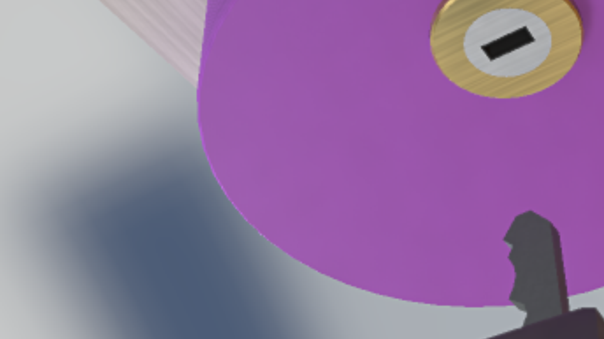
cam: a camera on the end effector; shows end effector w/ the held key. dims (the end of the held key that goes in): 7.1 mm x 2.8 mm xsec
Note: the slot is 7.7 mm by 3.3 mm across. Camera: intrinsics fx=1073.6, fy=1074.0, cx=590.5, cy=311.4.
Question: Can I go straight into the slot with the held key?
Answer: Yes. It's lined up and straight, so push it straight in.
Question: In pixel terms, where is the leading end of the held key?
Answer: (528, 218)
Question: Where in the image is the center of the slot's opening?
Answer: (507, 43)
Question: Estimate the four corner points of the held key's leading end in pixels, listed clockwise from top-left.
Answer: (515, 215), (530, 210), (540, 221), (525, 227)
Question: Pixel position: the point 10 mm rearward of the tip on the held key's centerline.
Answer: (535, 279)
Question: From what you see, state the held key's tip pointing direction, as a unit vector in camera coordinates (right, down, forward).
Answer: [-0.12, -0.81, 0.57]
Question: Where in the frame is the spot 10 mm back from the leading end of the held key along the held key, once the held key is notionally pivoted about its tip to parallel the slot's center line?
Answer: (535, 279)
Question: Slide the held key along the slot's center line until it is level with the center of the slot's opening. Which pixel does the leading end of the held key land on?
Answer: (507, 44)
